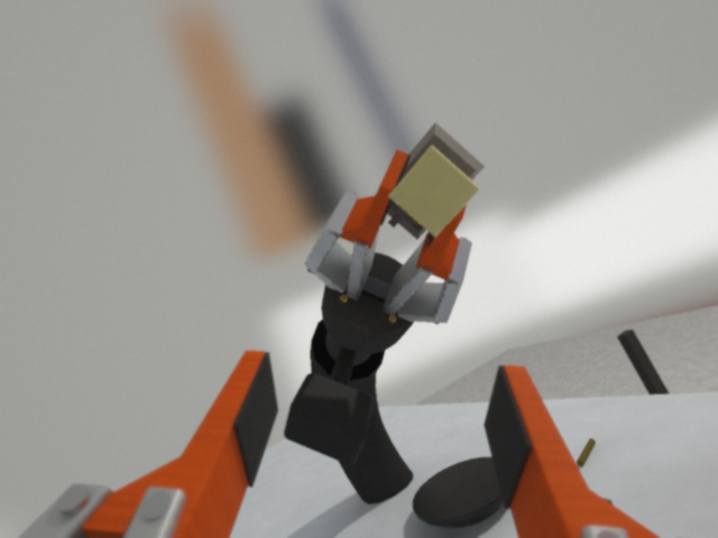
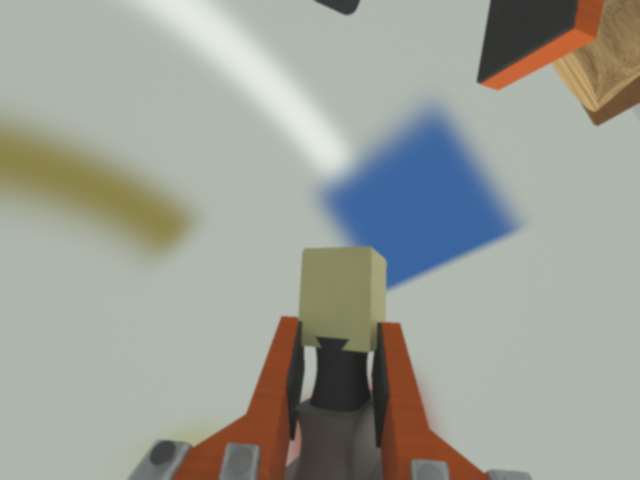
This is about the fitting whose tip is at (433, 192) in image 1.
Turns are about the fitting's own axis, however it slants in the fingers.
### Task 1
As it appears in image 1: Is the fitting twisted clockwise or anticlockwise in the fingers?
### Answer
clockwise
